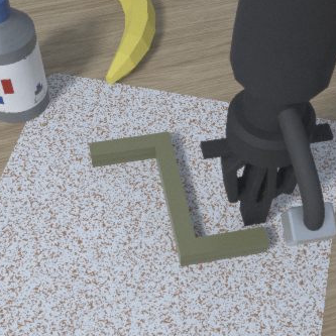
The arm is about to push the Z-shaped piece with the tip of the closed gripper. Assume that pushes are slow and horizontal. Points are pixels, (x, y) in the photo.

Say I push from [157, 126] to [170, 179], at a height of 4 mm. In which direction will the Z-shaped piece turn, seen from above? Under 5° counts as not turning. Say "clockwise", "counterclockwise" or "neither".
neither

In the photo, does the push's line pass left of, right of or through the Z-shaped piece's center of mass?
Through it

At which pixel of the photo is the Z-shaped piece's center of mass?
[174, 195]

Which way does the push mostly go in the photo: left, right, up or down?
down
